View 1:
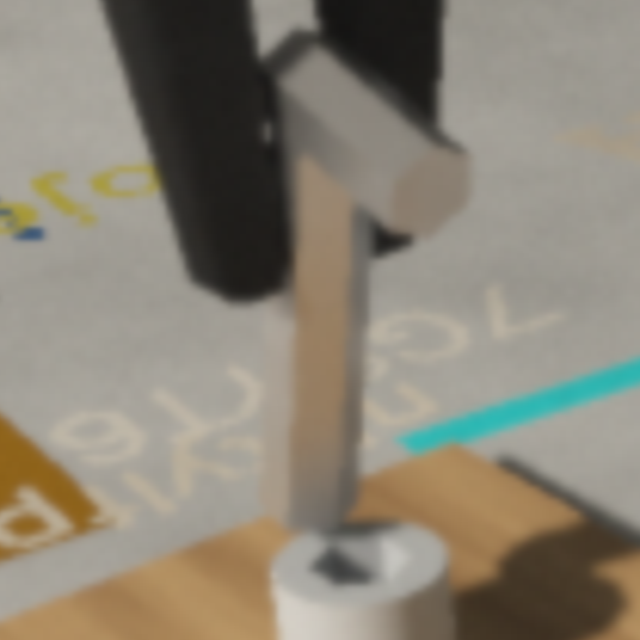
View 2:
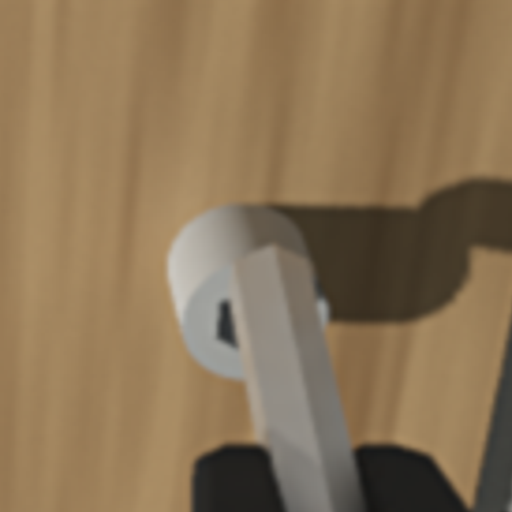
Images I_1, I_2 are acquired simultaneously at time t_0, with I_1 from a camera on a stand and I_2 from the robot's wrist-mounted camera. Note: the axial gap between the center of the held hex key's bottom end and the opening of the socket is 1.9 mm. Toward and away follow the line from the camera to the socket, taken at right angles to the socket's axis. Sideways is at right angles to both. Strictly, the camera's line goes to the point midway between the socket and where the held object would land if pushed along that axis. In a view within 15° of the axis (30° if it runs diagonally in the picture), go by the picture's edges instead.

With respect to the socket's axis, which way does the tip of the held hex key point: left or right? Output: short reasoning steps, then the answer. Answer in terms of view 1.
Tip at (308, 507)
30 mm back along its center line: (322, 161)
If it were straight, that would be at (260, 121)
The difference has a component of 57.2 px right
At about 14.75 px/mm, that's 57.2 / 14.75 = 3.9 mm
Its rear end leans asin(3.9 / 30) = 7° that way, so its tip points left
Answer: left
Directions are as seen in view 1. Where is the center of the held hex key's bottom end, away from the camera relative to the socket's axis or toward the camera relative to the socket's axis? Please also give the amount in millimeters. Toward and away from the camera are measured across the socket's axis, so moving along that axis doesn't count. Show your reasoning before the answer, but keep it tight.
View 1: tip at (308, 507), socket at (359, 561)
View 2: tip at (266, 270), socket at (254, 320)
Let g be the gap along the axis, d the offset away from view 1's camera, and s the offset to the right in view 1
s ≈ -3.2 mm
In view 1 it looks 4.3 mm out along the axis: 0.88 g + 0.48 d = 4.3
In view 2 it looks -3.8 mm out along the axis: 0.57 g - 0.52 d + 0.63 s = -3.8
Solving: g = 1.9 mm, d = 5.5 mm
Answer: 5.5 mm away
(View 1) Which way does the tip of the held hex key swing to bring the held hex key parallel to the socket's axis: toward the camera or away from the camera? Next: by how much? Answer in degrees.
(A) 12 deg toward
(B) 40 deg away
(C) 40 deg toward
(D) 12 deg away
A
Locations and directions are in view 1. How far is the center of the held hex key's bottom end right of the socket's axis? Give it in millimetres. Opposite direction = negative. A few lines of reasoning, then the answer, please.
Tip at (308, 507), socket at (359, 561)
Gap along the axis ≈ 1.9 mm
Pushed straight in, it lands at (311, 530)
Its miss has a component of 43.9 px left
Scale that way ≈ 13.7 px/mm
Offset = 43.9 / 13.7 = 3.2 mm
Answer: -3.2
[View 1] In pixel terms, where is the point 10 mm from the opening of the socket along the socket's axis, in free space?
(345, 438)
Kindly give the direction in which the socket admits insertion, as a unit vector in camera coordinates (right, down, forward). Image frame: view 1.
[0.04, 0.82, 0.57]
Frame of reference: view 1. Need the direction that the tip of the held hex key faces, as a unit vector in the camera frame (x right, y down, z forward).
[-0.11, 0.70, 0.71]
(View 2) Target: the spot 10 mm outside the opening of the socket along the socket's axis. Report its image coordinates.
(274, 385)
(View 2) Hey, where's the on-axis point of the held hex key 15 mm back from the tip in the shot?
(294, 404)
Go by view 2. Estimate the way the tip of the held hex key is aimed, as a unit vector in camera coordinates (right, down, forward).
[-0.01, -0.71, 0.70]
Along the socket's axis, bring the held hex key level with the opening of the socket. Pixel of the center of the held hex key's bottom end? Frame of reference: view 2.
(262, 259)
